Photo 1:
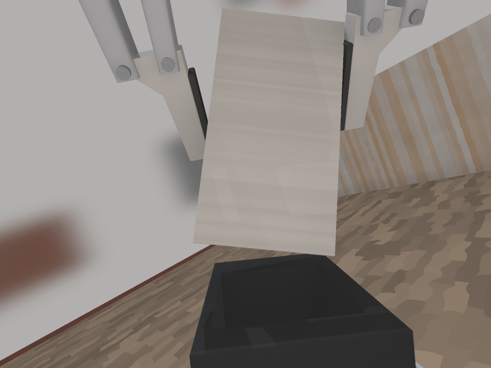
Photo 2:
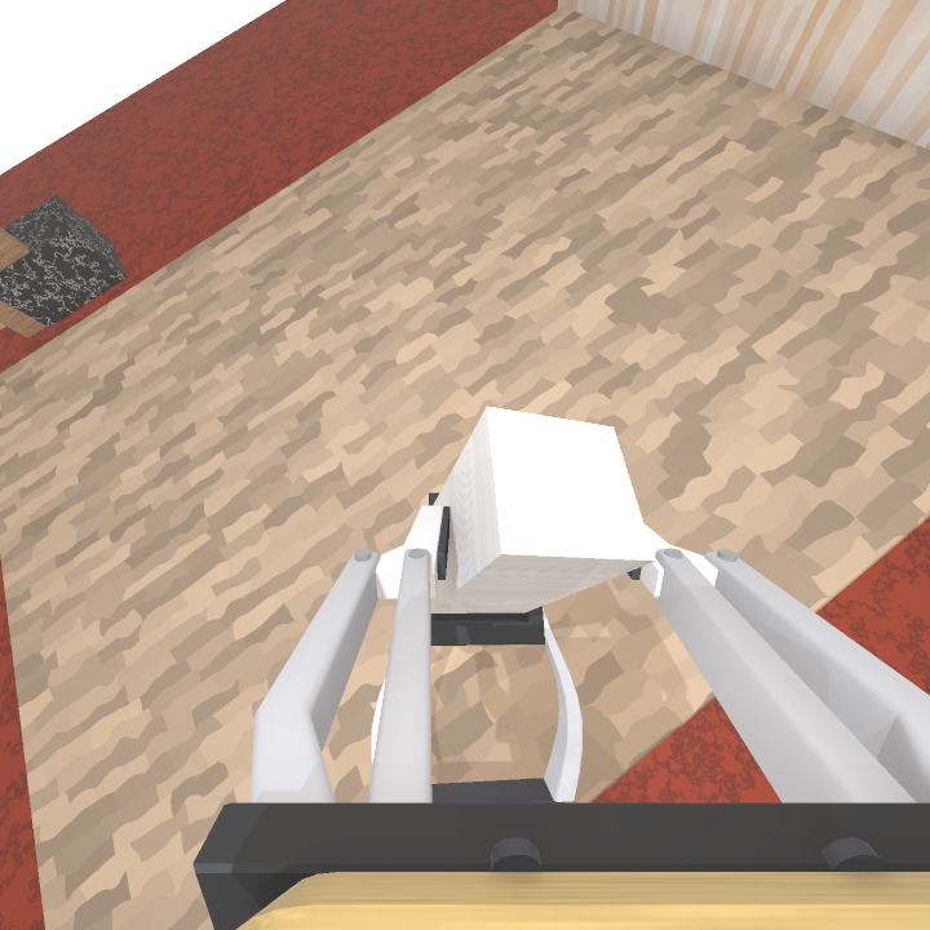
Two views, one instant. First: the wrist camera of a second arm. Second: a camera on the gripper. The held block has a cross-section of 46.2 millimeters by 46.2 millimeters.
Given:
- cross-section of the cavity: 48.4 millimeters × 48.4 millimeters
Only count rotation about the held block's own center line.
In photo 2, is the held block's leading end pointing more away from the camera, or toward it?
Away
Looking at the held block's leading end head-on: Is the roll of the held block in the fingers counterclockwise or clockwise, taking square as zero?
Clockwise
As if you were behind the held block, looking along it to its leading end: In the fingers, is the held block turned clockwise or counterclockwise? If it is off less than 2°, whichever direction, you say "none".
Counterclockwise
